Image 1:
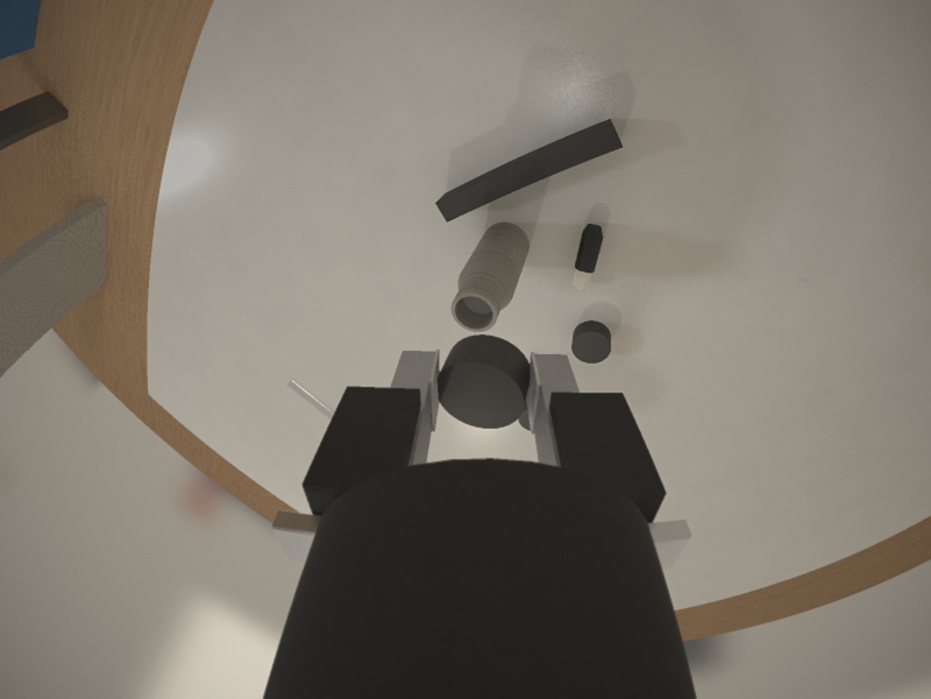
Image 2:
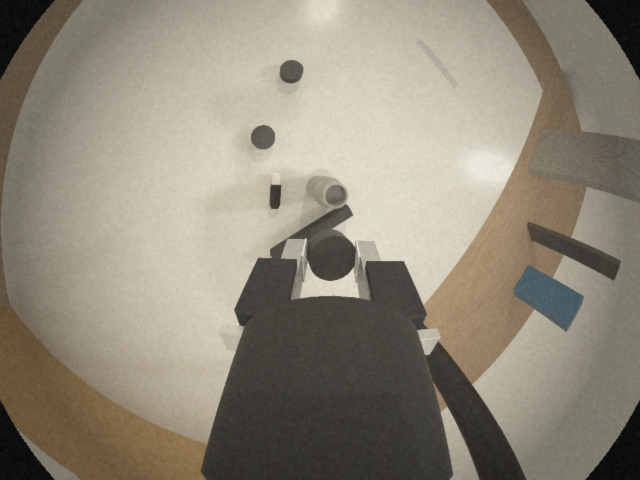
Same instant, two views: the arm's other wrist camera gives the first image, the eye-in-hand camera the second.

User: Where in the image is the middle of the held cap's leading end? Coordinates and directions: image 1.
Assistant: (489, 368)
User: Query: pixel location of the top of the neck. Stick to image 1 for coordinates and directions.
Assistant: (473, 313)
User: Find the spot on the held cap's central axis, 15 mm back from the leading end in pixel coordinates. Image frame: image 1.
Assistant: (479, 396)
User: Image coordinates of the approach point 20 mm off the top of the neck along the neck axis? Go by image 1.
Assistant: (464, 333)
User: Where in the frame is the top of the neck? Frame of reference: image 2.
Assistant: (336, 195)
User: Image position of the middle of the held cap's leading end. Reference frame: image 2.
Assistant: (327, 250)
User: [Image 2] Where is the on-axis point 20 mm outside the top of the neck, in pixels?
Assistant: (341, 198)
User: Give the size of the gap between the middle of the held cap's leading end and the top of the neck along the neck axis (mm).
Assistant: 75.8 mm
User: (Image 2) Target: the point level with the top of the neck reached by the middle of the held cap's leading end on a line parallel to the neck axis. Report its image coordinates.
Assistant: (311, 224)
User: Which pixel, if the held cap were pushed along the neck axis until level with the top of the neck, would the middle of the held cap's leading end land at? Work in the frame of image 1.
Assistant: (522, 274)
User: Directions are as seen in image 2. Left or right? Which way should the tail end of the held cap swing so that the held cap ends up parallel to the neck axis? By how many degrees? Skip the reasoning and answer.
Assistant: 0°
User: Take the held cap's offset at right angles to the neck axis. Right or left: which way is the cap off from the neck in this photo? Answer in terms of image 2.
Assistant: It's off to the left.
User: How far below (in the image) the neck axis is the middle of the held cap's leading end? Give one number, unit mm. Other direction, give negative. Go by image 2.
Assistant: 29.4
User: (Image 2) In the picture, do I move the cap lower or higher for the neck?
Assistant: Move it higher in the picture.
